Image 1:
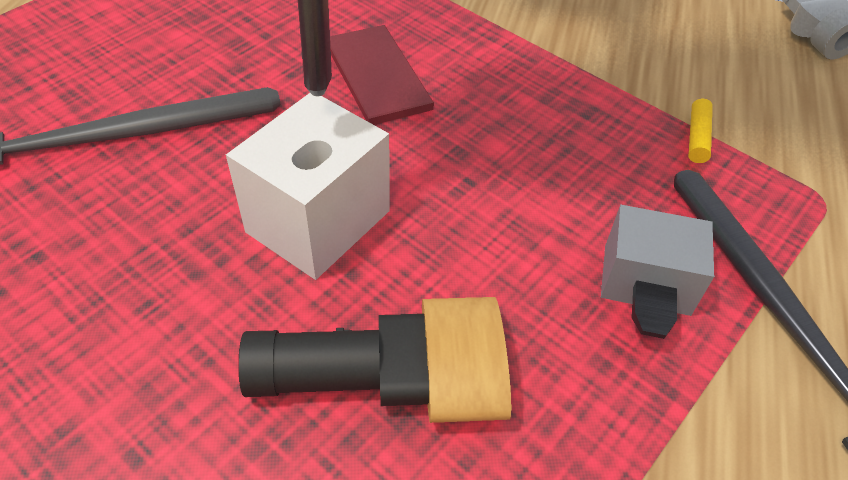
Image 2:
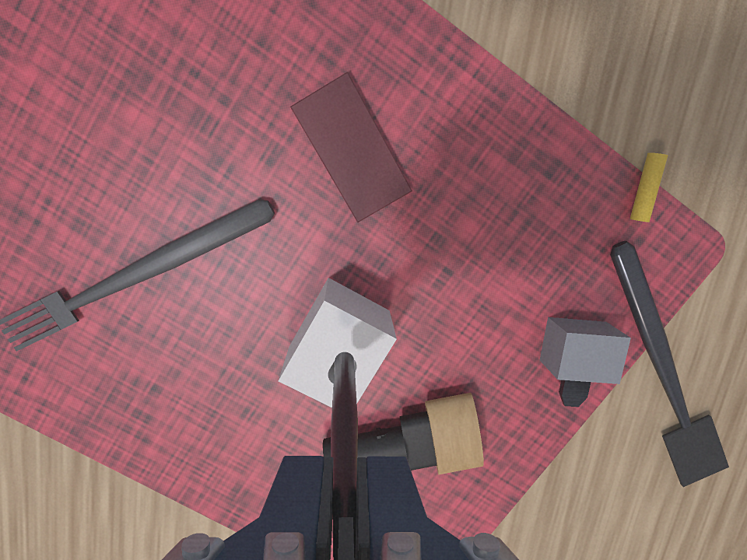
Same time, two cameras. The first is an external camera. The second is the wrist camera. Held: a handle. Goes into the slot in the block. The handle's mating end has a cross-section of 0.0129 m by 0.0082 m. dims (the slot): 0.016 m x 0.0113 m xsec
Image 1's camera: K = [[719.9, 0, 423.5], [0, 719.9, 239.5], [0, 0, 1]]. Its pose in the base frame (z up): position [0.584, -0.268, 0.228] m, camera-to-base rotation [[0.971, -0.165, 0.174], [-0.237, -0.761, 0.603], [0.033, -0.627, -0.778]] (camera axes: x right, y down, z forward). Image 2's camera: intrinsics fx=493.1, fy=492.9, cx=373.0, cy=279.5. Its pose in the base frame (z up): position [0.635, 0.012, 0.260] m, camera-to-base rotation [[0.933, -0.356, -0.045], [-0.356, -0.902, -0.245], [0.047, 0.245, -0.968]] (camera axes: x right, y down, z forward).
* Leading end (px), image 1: (318, 89)
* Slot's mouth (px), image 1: (312, 154)
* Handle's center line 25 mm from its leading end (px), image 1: (314, 25)
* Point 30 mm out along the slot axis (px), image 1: (304, 88)
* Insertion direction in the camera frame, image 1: [-0.03, 0.63, 0.78]
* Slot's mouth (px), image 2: (342, 370)
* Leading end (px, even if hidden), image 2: (344, 363)
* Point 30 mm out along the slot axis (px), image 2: (341, 401)
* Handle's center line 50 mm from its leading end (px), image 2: (344, 414)
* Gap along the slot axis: 20 mm
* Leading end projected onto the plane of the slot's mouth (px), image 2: (344, 346)
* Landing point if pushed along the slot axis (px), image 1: (323, 132)
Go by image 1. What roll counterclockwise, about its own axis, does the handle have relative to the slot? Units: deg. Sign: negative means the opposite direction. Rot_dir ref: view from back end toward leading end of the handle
+28
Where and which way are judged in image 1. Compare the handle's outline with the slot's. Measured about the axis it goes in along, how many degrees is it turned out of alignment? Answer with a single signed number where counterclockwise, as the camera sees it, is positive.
+28 degrees
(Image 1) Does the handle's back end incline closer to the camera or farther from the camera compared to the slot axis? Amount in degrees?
Farther, 4°
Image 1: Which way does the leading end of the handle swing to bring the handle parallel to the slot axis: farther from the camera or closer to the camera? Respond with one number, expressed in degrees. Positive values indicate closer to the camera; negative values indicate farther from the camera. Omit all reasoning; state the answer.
-4
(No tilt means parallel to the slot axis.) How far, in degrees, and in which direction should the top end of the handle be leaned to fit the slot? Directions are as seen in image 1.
2° to the left
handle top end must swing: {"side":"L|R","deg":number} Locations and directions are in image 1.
{"side":"L","deg":2}
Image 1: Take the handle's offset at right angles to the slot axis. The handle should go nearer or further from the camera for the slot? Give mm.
Nearer, 11 mm.
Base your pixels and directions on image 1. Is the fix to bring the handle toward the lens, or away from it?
Toward the lens, 11 mm.
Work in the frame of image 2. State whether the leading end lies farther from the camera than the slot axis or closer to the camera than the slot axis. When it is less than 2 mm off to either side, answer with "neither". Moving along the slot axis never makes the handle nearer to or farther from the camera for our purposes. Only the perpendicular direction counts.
Closer
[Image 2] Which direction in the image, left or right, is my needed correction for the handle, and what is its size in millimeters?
Left, 1 mm
